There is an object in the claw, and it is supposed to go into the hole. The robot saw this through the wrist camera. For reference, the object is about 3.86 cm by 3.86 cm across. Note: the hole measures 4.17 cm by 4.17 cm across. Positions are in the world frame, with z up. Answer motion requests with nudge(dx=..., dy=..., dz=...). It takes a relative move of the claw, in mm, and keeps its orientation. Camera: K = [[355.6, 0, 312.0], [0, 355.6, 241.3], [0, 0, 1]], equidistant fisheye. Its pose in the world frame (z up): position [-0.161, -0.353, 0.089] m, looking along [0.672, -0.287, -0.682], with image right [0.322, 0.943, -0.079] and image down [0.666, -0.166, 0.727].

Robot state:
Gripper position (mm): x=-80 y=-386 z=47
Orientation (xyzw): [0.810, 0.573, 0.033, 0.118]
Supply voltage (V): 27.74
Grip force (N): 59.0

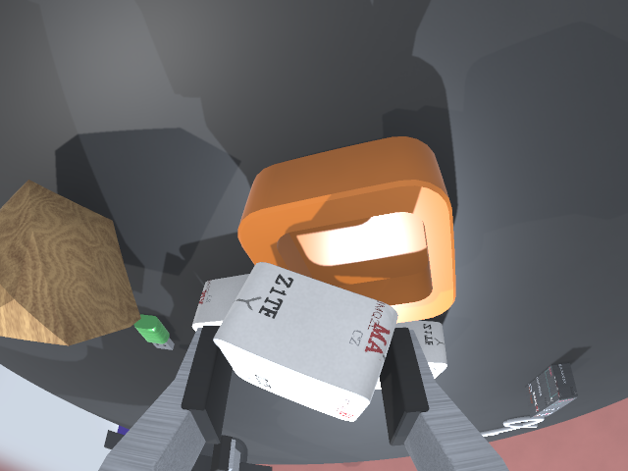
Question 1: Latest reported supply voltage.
27.74 V
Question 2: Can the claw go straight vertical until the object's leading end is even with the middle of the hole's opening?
nudge(dx=0, dy=0, dz=-14)
